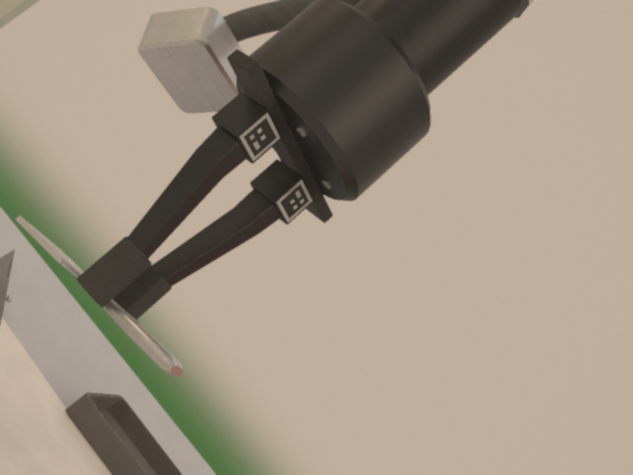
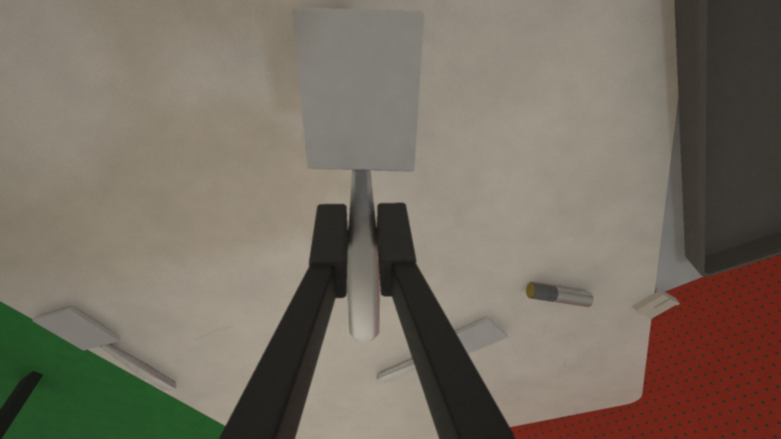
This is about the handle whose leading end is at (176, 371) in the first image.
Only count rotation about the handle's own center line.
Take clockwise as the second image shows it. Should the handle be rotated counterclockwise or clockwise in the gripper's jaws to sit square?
counterclockwise
